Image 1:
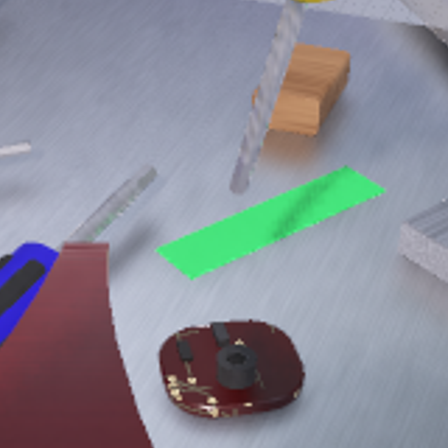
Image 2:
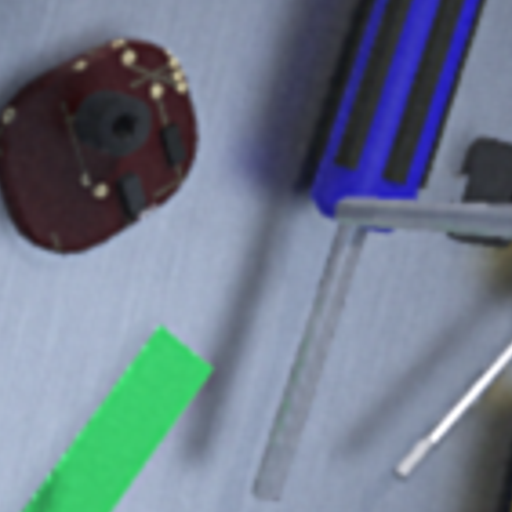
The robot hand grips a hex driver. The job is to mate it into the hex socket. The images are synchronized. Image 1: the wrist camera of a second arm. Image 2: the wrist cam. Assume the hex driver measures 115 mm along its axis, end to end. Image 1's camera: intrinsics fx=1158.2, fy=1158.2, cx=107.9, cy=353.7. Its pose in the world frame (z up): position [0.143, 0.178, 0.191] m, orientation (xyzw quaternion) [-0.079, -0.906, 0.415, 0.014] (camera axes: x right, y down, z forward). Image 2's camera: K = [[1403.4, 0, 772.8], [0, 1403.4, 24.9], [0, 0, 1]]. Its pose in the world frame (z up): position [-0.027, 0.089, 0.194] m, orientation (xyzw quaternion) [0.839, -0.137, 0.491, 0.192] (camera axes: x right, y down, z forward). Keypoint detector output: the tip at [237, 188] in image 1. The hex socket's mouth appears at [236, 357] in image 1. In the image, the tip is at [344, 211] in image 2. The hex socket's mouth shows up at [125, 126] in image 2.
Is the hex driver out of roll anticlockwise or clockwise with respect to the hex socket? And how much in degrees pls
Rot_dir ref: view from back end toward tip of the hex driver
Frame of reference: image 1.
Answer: Hard to tell from this view: somewhere between 23° clockwise and 14° anticlockwise. I'd look again from closer, or from another side.
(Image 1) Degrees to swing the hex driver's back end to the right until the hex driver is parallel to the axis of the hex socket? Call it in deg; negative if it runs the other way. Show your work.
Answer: Tip at [237, 188]
30 mm back along its center line: [270, 86]
If it were straight, that would be at [242, 58]
The difference has a component of 28.2 px to the right
At about 5.22 px/mm, that's 28.2 / 5.22 = 5.4 mm
Its back end leans asin(5.4 / 30) = 10° that way, so its tip points to the left
Final answer: -10
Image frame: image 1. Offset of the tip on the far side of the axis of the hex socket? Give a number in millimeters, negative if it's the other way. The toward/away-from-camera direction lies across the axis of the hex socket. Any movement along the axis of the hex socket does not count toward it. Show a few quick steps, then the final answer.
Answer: Image 1: tip at [237, 188], hex socket at [236, 357]
Image 2: tip at [344, 211], hex socket at [125, 126]
Let g be the gap along the axis, d the offset away from image 1's camera, and s the offset to the right in image 1
s ≈ -1.4 mm
In image 1 it looks 35.8 mm out along the axis: 0.75 g + 0.66 d = 35.8
In image 2 it looks 1.7 mm across the axis (down is positive): 0.88 d + 0.48 s = 1.7
Solving: g = 45.4 mm, d = 2.7 mm
Final answer: 2.7
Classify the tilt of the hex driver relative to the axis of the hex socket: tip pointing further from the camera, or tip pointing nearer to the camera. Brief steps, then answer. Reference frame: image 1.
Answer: If it were straight, the hex driver would be seen about 57° from end-on
It's seen about 42° from end-on
Its back end leans 57 - 42 = 15° nearer to the camera, so its tip points further from the camera
Final answer: Further
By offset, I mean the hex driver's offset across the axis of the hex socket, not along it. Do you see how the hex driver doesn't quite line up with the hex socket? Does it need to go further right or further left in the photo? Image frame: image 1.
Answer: It needs to go further right.
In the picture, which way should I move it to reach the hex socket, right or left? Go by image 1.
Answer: right
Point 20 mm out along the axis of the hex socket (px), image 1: [239, 290]
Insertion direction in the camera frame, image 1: [0.04, 0.75, 0.65]
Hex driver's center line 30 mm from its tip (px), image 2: [476, 219]
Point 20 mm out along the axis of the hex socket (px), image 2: [214, 156]
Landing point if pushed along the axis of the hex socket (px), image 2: [133, 140]
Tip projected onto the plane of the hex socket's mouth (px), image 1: [231, 349]
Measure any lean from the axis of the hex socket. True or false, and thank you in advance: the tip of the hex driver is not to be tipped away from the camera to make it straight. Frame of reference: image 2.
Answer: True
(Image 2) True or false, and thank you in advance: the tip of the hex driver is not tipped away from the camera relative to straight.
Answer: False
